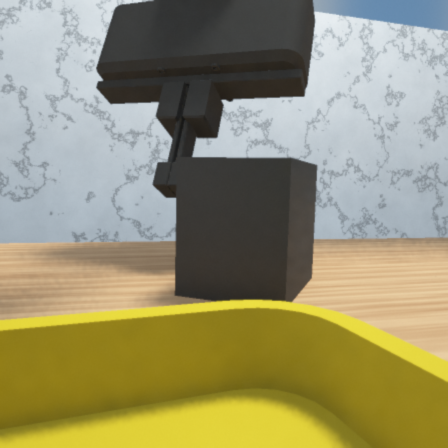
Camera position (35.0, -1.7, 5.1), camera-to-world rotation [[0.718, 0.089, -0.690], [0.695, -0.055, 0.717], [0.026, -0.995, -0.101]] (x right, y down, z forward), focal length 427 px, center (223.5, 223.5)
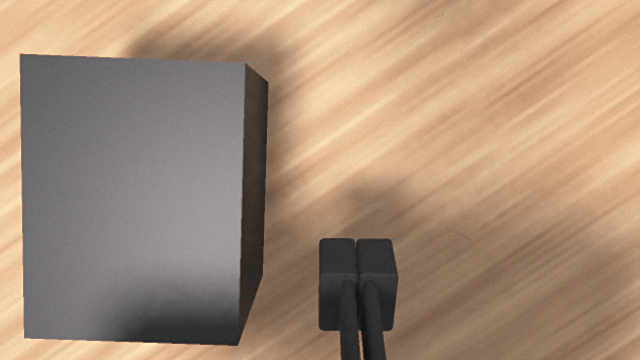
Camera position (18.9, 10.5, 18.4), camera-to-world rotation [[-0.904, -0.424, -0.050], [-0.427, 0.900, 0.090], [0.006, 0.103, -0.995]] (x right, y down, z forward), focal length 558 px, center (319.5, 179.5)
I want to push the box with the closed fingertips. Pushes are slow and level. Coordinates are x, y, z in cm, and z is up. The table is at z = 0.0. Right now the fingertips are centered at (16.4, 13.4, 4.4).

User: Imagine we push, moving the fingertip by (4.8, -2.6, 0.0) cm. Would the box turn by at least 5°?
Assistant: Yes.

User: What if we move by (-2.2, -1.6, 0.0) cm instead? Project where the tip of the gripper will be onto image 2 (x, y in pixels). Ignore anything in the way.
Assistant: (460, 246)

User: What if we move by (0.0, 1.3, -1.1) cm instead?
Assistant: (331, 297)

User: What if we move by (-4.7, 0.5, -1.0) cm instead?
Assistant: (497, 342)

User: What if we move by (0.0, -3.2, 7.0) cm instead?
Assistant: (498, 186)
